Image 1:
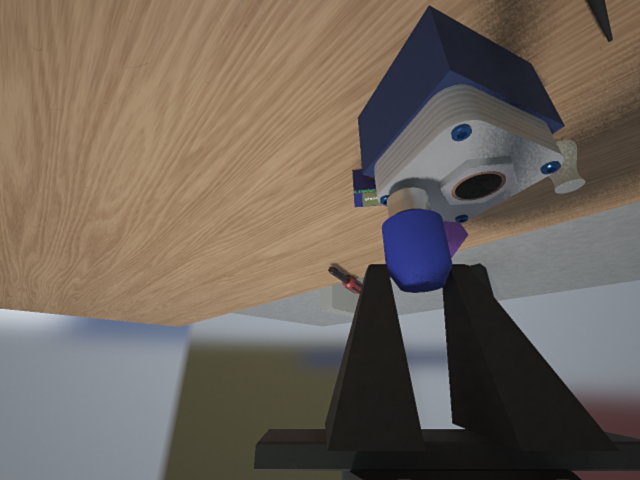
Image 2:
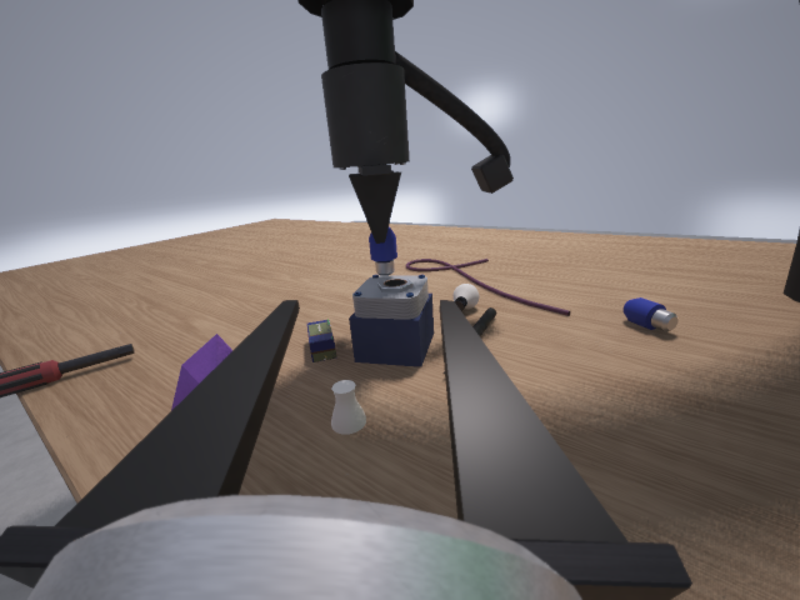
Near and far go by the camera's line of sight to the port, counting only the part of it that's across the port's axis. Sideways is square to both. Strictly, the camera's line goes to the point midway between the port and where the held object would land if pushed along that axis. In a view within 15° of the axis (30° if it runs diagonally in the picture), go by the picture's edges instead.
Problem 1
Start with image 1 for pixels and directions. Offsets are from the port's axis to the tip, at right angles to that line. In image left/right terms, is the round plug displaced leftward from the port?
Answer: Yes
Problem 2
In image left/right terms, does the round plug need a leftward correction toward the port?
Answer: No
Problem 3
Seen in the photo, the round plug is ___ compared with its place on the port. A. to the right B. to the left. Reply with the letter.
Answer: B
